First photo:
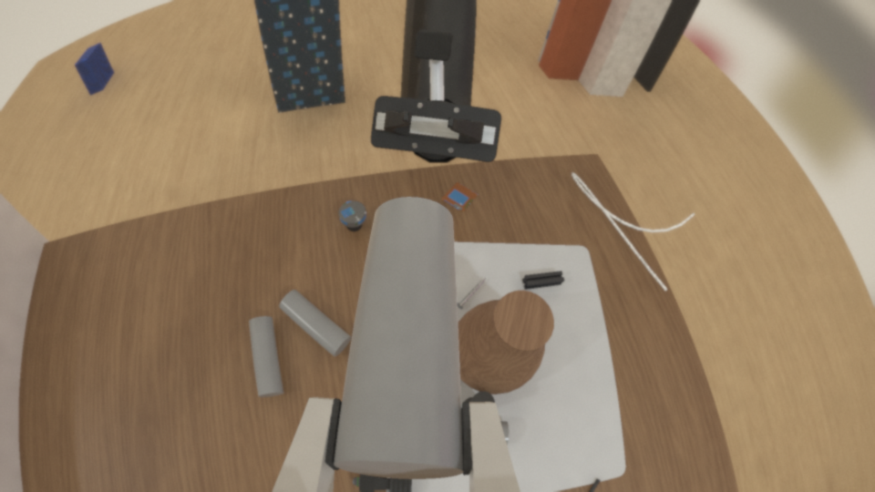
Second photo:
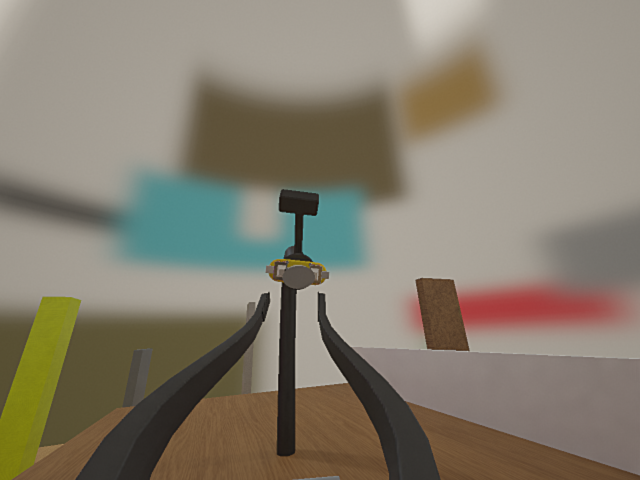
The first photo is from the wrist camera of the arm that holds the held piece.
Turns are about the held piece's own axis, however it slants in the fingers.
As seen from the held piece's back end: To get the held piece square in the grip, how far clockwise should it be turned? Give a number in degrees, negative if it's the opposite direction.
-6

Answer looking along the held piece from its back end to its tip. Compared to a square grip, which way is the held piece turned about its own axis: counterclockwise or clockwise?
Clockwise

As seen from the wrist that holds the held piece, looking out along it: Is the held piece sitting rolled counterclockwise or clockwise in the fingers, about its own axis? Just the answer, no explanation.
Clockwise
